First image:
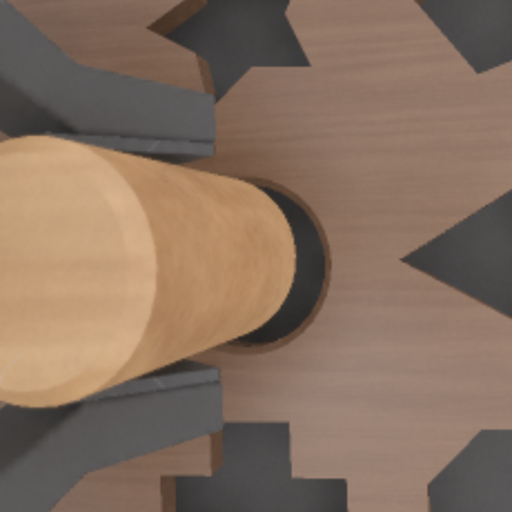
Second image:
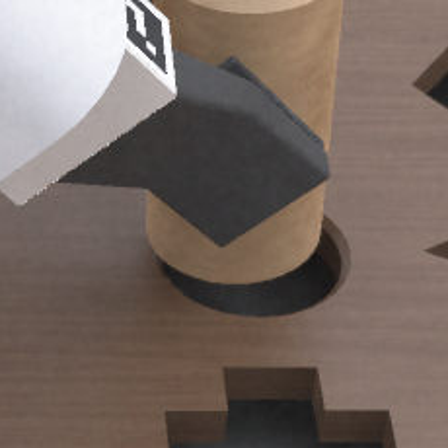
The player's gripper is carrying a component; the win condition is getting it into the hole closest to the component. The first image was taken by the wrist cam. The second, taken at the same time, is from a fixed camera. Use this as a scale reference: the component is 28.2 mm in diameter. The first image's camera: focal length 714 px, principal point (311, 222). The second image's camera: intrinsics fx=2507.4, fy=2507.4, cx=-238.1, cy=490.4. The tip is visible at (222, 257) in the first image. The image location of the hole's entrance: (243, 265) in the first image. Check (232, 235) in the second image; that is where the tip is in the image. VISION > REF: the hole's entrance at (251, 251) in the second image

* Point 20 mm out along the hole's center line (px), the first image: (205, 269)
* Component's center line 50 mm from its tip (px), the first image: (56, 269)
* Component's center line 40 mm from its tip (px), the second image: (245, 36)
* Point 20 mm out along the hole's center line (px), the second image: (264, 155)
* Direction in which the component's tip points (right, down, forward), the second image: [0.09, 0.69, 0.72]
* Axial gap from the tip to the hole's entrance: 2.1 mm
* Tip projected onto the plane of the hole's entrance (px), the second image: (231, 245)
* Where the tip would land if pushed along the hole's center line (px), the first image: (225, 257)
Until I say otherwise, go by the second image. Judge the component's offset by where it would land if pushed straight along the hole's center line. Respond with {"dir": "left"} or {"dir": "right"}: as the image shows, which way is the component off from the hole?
{"dir": "left"}
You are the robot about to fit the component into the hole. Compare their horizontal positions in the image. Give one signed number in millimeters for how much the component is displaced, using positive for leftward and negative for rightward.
+3.5 mm
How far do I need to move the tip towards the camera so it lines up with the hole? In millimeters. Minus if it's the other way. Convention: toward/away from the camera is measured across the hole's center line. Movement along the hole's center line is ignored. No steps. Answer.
1.0
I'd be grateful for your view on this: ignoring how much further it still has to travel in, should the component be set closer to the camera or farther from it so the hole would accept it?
closer
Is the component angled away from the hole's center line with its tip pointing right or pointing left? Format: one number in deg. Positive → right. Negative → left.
3
